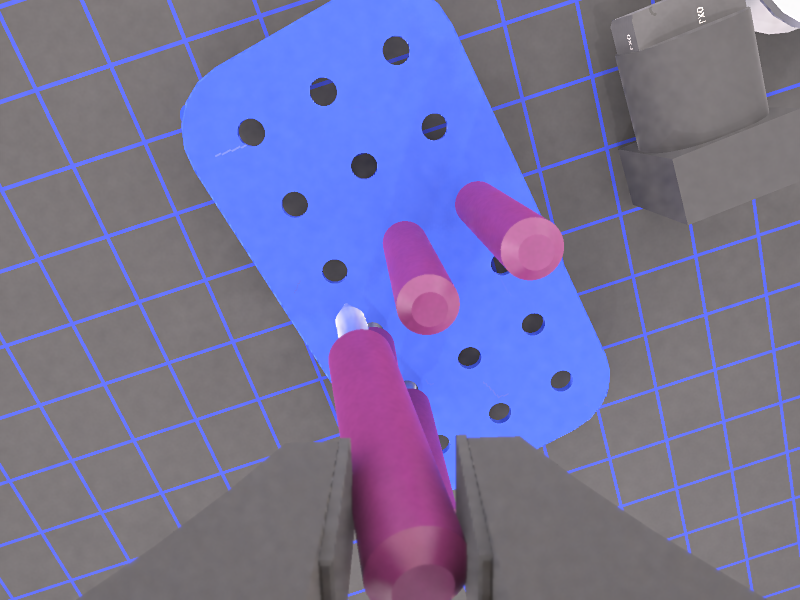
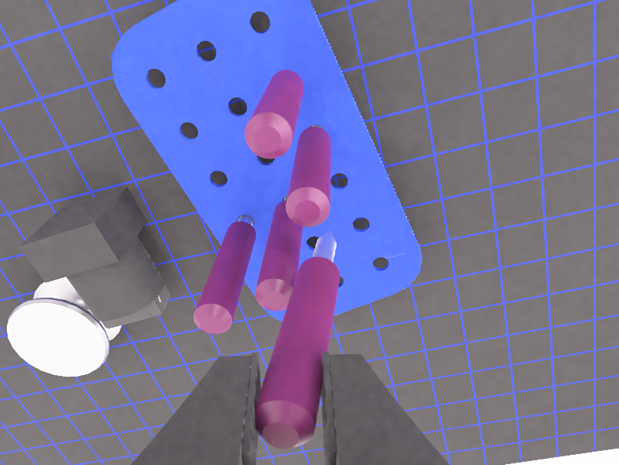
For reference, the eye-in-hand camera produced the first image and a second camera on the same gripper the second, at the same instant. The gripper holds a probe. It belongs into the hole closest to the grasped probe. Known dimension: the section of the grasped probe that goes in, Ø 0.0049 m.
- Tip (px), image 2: (329, 231)
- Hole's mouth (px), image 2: (339, 181)
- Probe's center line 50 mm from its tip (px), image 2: (297, 364)
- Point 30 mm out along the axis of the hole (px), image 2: (340, 228)
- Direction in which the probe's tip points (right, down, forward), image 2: [0.12, -0.44, 0.89]
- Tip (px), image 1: (346, 305)
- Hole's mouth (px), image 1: (334, 271)
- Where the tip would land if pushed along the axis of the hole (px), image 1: (347, 264)
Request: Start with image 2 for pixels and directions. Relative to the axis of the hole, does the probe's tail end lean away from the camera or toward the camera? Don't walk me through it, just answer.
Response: Toward
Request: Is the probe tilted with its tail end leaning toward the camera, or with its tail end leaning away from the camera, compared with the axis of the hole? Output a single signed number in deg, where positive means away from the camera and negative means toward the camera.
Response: -3
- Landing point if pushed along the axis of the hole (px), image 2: (330, 185)
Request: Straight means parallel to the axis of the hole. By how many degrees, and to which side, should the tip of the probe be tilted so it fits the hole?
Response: 6° to the left
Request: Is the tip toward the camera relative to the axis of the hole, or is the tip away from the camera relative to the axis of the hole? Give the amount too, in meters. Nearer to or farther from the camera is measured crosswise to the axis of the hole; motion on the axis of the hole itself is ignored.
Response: Away, 0.001 m
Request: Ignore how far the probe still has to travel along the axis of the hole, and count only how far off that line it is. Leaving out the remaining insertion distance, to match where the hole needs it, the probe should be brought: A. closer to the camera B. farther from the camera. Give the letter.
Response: A
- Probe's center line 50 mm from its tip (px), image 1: (393, 479)
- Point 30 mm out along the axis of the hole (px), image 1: (330, 316)
